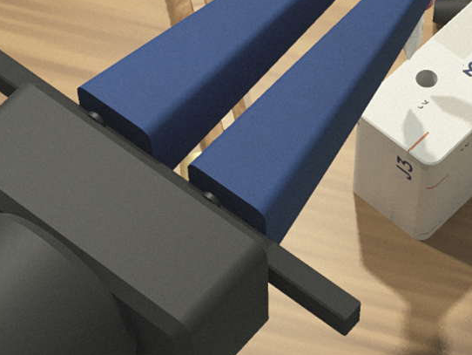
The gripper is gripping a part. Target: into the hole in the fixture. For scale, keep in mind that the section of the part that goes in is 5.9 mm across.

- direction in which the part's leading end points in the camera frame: [0.02, 0.48, 0.88]
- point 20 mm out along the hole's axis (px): (431, 35)

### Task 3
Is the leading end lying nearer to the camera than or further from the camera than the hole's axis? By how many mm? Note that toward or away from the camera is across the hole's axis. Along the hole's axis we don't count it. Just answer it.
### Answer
nearer, 3.4 mm
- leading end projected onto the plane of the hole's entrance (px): (405, 86)
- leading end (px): (408, 58)
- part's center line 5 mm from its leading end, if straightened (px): (409, 47)
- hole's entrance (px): (426, 78)
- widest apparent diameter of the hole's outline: 22 px
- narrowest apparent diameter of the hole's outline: 18 px

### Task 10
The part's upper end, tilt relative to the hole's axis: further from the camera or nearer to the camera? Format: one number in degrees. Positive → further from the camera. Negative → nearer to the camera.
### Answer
-0.2
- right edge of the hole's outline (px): (437, 79)
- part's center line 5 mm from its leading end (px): (409, 47)
